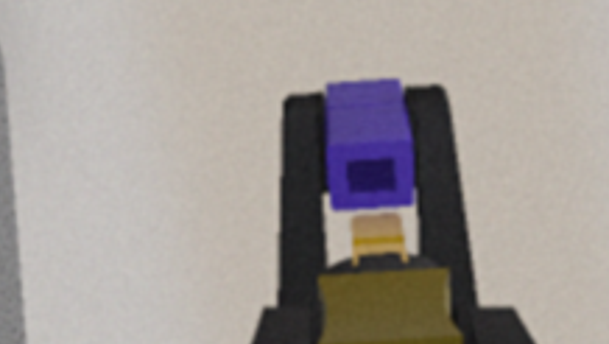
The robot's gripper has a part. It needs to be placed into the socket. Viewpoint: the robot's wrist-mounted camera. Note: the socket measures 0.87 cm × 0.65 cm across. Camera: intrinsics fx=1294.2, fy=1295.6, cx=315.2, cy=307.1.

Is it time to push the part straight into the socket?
Yes. It's lined up and straight, so push it straight in.
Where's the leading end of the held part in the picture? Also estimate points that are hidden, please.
(375, 223)
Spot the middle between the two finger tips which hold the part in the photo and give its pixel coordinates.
(387, 330)
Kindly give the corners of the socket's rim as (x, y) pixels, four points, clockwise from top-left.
(345, 161), (394, 158), (395, 191), (347, 194)
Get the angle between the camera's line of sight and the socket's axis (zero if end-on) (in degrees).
24°
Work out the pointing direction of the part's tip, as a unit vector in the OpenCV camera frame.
[0.00, -0.49, 0.87]
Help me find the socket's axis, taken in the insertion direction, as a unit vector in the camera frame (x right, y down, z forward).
[0.00, -0.49, 0.87]
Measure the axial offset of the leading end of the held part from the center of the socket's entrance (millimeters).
19 mm
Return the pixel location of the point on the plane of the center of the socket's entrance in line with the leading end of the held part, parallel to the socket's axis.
(371, 176)
